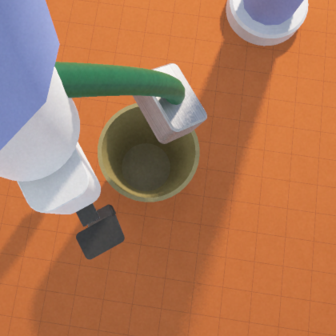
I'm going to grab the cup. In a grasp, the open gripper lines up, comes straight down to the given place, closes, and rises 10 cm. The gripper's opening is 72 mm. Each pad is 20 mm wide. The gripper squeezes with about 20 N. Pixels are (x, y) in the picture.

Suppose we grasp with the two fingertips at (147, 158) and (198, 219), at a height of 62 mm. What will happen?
It's held firmly, and lifts cleanly.
